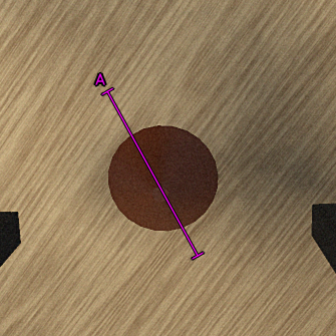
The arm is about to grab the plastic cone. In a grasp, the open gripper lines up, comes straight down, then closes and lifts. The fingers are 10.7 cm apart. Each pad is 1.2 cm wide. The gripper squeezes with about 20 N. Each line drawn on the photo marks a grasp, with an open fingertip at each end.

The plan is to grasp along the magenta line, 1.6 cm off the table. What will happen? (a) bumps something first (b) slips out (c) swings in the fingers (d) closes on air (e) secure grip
b
